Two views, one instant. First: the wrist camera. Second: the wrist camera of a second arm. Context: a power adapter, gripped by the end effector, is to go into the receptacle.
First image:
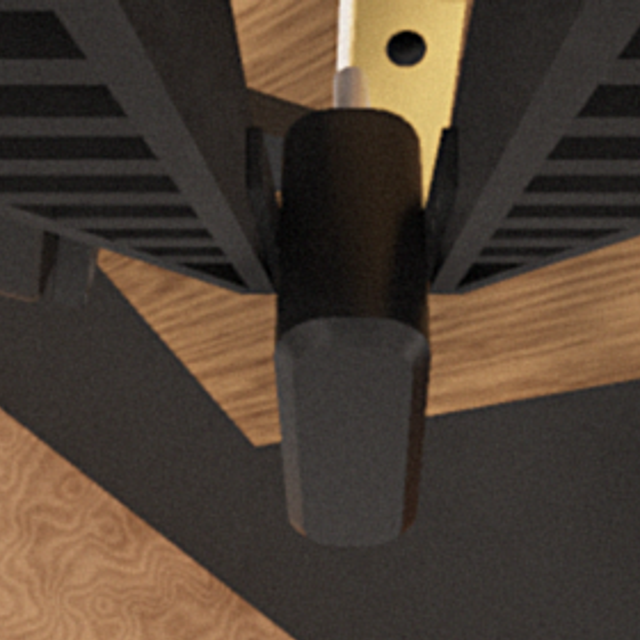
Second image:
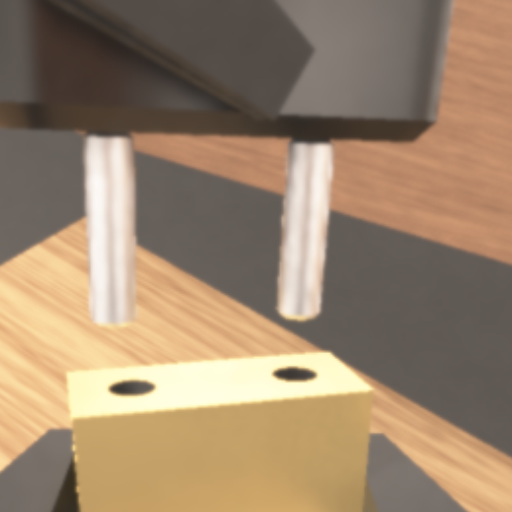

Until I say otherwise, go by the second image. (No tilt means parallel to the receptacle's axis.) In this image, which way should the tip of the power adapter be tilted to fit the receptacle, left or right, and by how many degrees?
Right, 2 degrees
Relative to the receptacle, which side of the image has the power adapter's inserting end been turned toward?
Left
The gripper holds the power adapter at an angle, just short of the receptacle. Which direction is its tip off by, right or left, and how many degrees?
Left, 2 degrees
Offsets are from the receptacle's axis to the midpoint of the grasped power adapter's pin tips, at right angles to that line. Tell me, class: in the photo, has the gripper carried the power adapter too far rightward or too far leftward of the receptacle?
It has carried it too far leftward.
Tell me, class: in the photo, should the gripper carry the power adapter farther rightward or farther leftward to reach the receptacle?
It should carry it farther rightward.
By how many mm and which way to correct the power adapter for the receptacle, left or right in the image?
1 mm right
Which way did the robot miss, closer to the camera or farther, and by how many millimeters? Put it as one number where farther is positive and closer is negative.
-7 mm
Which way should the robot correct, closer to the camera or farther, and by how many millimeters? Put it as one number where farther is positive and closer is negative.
+7 mm
